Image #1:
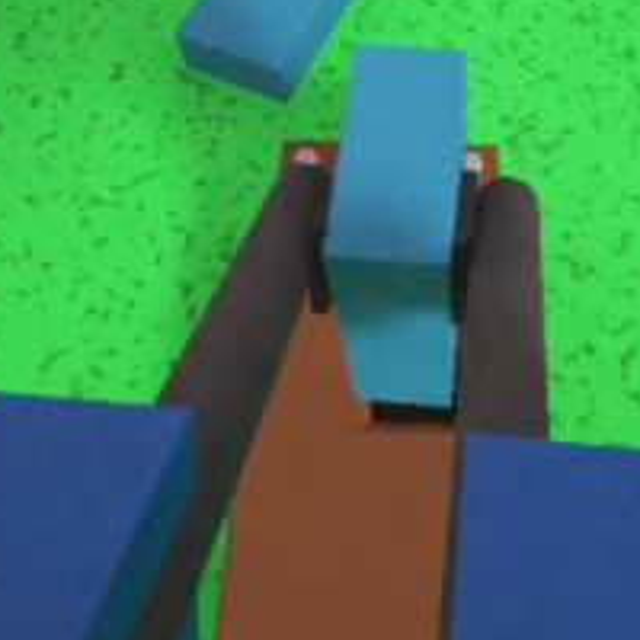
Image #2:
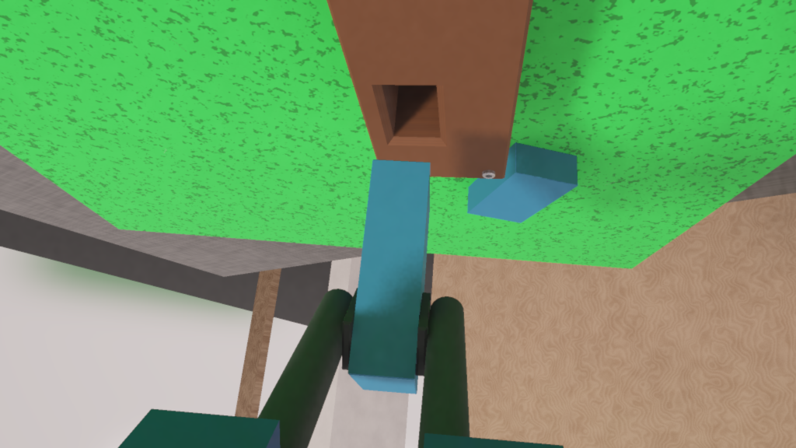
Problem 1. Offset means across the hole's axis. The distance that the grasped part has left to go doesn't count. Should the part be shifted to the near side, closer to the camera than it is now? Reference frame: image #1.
No
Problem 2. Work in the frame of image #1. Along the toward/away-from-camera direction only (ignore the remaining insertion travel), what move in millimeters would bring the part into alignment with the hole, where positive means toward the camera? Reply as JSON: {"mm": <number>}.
{"mm": -5.6}
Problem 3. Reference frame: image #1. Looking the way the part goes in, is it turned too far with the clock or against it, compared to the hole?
With it
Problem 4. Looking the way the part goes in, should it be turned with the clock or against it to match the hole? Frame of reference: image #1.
Against it
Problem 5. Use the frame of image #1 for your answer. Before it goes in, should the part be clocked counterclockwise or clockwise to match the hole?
counterclockwise
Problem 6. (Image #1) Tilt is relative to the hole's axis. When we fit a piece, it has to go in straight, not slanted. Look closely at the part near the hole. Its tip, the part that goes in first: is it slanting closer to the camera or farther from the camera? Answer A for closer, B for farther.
B
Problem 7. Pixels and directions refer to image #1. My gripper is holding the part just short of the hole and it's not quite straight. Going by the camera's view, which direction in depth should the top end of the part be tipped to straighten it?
Away from the camera
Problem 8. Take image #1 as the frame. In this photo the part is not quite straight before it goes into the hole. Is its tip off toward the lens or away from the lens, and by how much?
Away from the lens, 2°
